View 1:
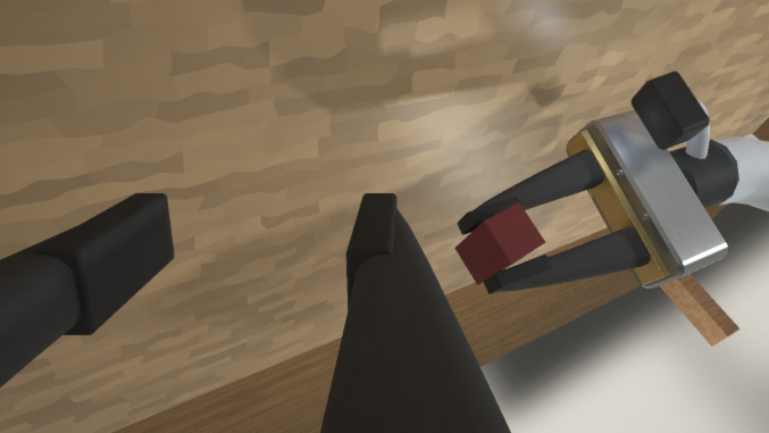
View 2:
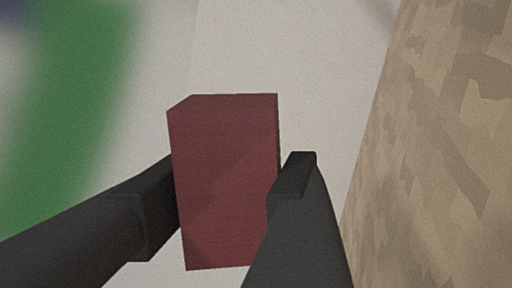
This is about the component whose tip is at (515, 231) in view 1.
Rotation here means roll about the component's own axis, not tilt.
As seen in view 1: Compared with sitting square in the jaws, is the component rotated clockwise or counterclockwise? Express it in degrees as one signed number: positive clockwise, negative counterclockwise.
-9
